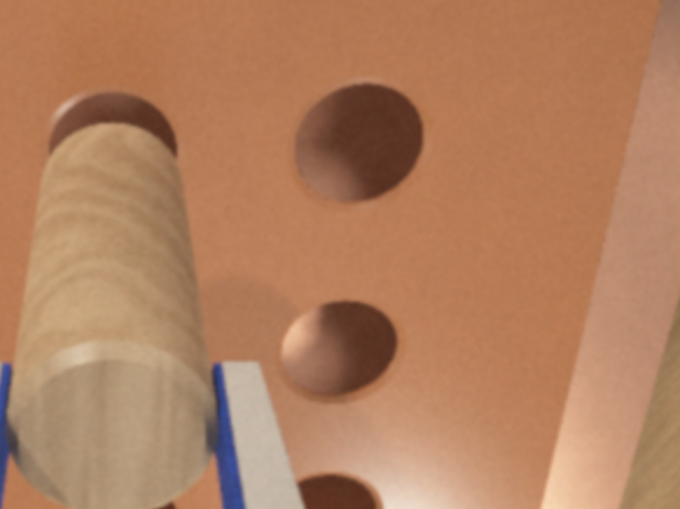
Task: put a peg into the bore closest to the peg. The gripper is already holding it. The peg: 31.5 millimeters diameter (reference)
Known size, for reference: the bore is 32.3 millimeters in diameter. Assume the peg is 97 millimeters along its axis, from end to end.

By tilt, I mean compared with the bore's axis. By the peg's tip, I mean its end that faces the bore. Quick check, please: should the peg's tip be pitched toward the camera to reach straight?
Yes

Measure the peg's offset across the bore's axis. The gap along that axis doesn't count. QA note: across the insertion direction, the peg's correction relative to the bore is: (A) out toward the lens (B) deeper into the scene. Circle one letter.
B

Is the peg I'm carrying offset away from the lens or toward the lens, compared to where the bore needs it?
It's offset toward the lens.

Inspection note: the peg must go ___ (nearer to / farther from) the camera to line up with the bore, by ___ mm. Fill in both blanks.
Farther from, 6.1 mm
